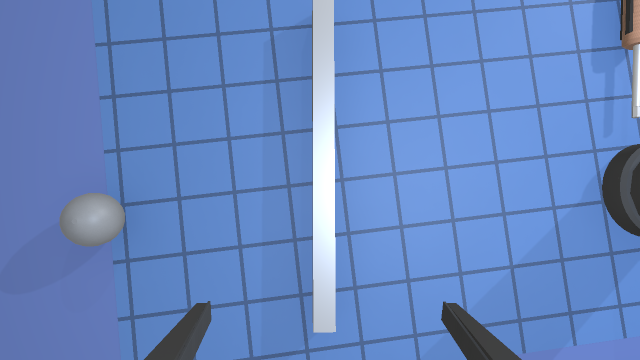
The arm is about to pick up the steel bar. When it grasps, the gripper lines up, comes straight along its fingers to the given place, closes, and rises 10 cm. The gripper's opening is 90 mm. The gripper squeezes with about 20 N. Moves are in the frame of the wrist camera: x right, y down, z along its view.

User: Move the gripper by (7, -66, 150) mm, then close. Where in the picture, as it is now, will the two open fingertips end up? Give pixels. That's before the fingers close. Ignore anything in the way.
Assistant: (279, 161) and (382, 163)

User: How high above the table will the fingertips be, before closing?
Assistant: 15 mm

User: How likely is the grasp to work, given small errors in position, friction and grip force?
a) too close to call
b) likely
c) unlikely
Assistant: b

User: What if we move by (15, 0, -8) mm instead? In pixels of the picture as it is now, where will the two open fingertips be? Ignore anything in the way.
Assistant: (244, 320) and (490, 319)

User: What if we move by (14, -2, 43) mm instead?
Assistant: (267, 273) and (437, 274)

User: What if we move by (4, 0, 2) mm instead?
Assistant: (223, 308) and (450, 308)
